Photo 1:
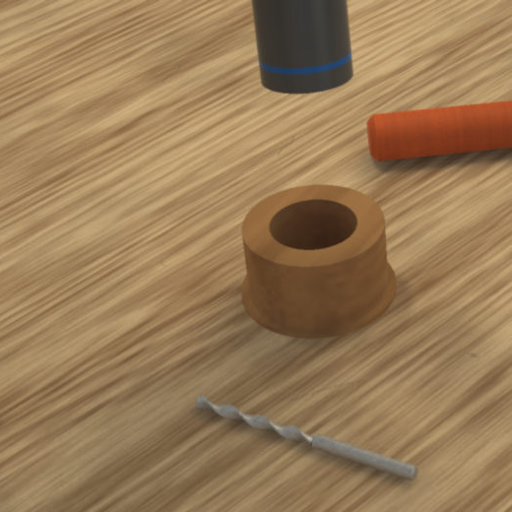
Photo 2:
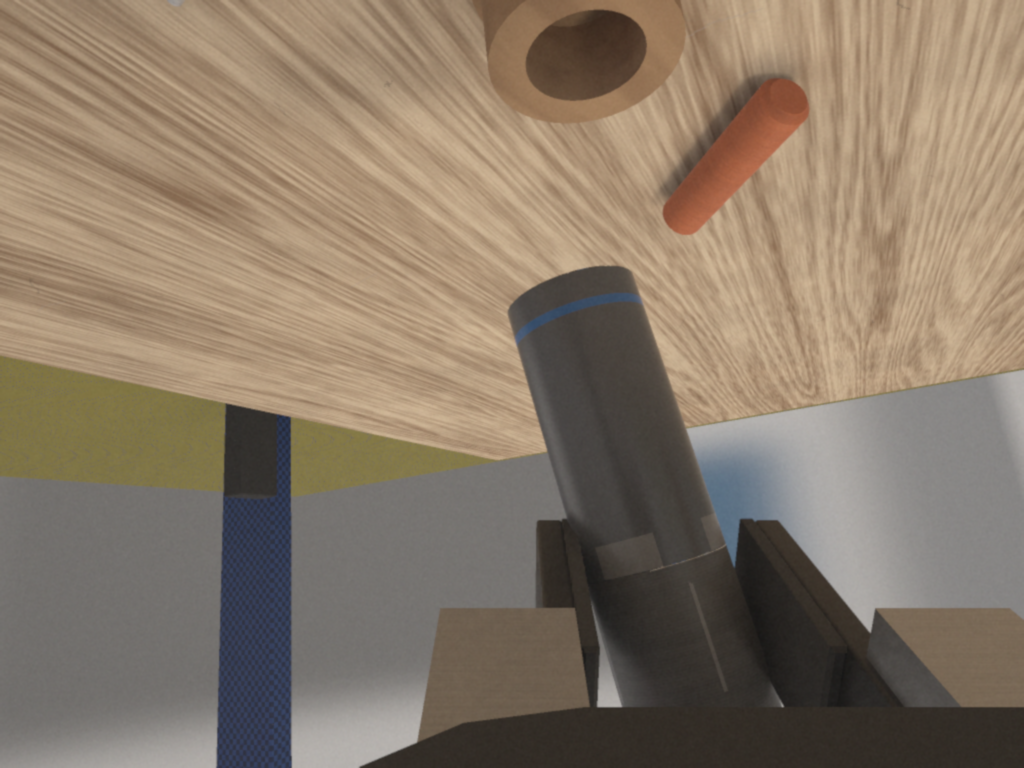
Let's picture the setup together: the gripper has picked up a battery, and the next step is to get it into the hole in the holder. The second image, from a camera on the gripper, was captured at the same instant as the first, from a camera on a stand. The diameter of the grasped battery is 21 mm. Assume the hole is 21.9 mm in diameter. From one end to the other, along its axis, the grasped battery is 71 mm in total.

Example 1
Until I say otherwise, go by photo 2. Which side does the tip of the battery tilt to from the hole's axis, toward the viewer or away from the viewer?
toward
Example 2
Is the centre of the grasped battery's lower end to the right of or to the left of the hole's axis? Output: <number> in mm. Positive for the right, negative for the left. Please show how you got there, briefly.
Tip at (569, 294), hole at (585, 59)
Gap along the axis ≈ 45.5 mm
Pushed straight in, it lands at (540, 60)
Its miss has a component of 45.4 px to the left
Scale that way ≈ 5.63 px/mm
Offset = 45.4 / 5.63 = 8.1 mm
Final answer: -8.1
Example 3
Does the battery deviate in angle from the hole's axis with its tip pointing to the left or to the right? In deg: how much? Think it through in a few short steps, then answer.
Tip at (569, 294)
50 mm back along its center line: (669, 610)
If it were straight, that would be at (610, 623)
The difference has a component of 60.5 px to the right
At about 7.13 px/mm, that's 60.5 / 7.13 = 8.5 mm
Its back end leans asin(8.5 / 50) = 10° that way, so its tip points to the left
Final answer: 10° left
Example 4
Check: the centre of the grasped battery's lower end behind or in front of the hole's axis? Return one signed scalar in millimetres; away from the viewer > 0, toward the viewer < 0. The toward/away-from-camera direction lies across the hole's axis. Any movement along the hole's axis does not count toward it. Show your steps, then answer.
Photo 2: tip at (569, 294), hole at (585, 59)
Photo 1: tip at (307, 78), hole at (313, 224)
Let g be the gap along the axis, d the offset away from photo 2's camera, and s the offset to the right in photo 2
s ≈ -8.1 mm
In photo 2 it looks 33.0 mm out along the axis: 0.76 g + 0.65 d + 0.03 s = 33.0
In photo 1 it looks 1.6 mm across the axis (right is positive): 0.91 d - 0.42 s = 1.6
Solving: g = 45.4 mm, d = -2.0 mm
Final answer: -2.0
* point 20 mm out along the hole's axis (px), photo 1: (307, 155)
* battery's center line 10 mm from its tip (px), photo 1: (302, 36)
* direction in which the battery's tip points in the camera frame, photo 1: [0.06, 0.90, 0.44]
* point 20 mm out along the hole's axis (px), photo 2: (599, 155)
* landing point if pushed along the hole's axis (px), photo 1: (321, 242)
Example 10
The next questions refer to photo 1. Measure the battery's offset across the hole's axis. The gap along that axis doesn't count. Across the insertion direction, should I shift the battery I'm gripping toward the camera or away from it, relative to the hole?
I should shift it away from the camera.
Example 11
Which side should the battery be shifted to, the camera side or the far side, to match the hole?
The far side, 8.1 mm.
